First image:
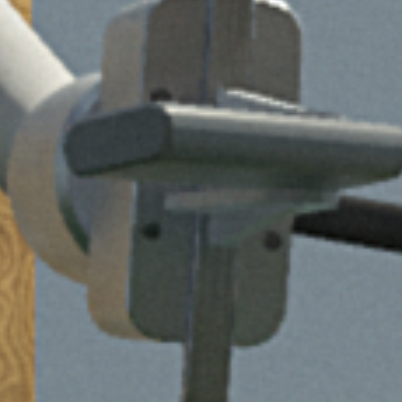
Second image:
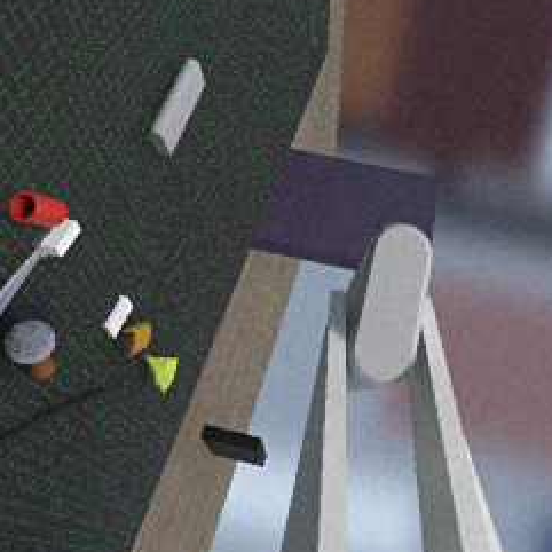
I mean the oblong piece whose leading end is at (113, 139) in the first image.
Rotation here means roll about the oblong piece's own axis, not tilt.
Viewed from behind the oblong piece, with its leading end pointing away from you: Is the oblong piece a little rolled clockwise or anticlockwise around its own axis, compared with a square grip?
Clockwise
